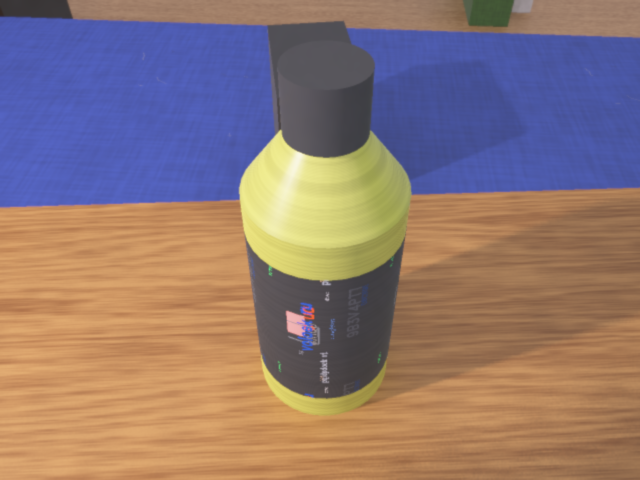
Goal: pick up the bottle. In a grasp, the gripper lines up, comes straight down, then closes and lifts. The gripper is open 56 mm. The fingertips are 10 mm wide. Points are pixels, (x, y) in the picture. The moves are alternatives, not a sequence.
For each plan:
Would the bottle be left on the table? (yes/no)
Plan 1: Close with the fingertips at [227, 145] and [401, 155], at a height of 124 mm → no
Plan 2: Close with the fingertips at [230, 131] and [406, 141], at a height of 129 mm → no
